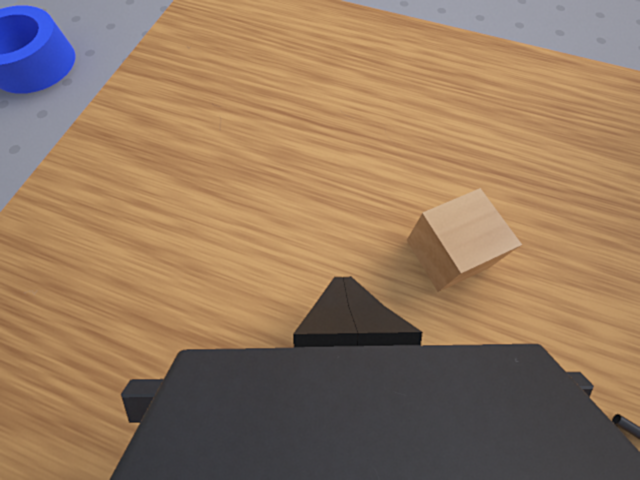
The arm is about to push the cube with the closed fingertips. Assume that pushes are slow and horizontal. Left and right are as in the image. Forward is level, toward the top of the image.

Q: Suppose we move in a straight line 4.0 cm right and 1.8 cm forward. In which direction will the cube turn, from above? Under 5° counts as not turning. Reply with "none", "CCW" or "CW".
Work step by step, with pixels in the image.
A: The push goes from (342, 293) to (435, 251).
In the image, it goes mostly right.
The center of mass is at (458, 242).
The push's line passes through the center of mass.
Pushing right, through the center of mass, slides it with almost no turn.
Answer: none

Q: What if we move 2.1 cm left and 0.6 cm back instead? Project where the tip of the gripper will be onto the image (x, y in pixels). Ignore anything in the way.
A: (289, 309)
